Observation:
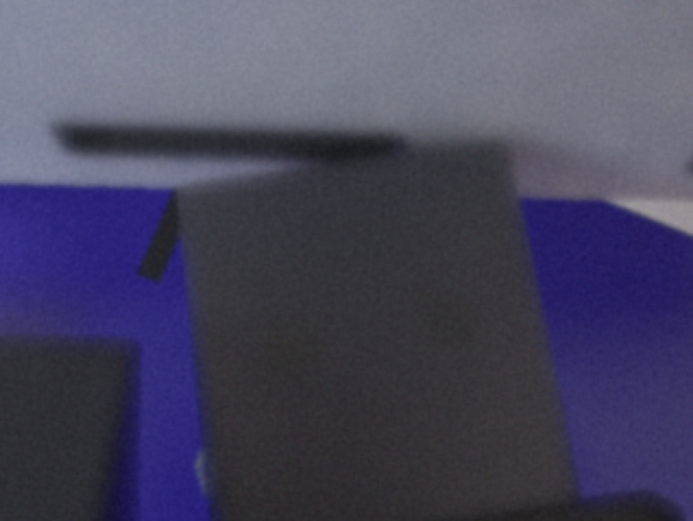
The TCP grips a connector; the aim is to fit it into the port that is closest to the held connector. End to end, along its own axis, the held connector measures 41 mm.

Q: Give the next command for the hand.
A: Tilt the connector's tail end 10 deg left, pivoting on its leading end. Move the connector 4 mm left and 1 mm away from the camera. Then slide it straight in.
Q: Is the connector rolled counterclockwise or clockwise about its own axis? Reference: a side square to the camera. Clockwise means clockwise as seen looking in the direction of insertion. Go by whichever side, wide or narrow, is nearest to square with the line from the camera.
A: Clockwise
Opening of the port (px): (231, 143)
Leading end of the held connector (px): (341, 171)
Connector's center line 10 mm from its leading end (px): (387, 469)
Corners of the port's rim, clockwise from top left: (60, 124), (396, 133), (389, 161), (78, 153)
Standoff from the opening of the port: 1 mm
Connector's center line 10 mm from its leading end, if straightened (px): (335, 473)
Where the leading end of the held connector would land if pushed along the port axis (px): (342, 139)
